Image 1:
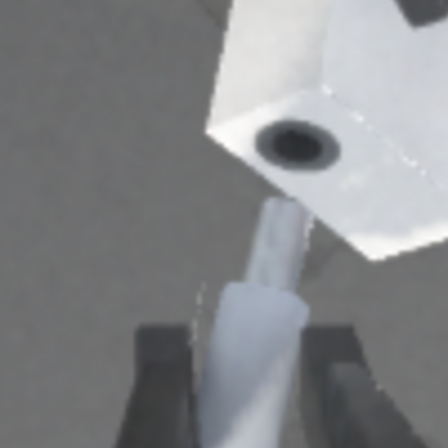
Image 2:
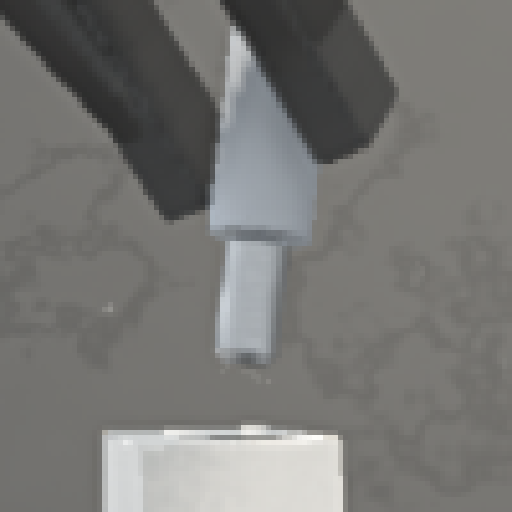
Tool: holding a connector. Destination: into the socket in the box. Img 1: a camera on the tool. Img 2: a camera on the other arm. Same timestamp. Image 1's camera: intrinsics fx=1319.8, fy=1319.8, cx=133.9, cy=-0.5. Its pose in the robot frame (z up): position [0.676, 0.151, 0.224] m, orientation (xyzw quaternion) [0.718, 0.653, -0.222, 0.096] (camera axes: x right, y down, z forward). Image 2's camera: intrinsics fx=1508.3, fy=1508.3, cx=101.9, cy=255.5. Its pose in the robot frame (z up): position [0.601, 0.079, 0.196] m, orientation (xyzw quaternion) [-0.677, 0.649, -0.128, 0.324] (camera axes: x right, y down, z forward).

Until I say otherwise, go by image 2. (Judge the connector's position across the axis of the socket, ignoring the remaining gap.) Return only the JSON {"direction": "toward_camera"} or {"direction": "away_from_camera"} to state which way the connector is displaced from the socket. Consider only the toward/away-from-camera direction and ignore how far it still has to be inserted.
{"direction": "away_from_camera"}
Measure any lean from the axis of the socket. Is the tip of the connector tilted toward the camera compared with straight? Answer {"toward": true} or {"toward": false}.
{"toward": true}
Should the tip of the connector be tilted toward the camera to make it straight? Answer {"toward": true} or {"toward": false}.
{"toward": false}
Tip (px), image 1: (288, 204)
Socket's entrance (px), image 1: (296, 146)
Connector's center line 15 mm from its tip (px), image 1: (257, 337)
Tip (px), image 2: (245, 363)
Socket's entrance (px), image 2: (237, 438)
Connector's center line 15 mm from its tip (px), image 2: (264, 192)
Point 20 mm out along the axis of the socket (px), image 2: (228, 202)
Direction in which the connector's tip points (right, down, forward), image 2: [-0.13, 0.98, -0.15]
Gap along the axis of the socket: 6.3 mm
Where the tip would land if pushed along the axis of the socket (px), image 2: (247, 437)
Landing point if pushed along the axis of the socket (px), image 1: (296, 155)
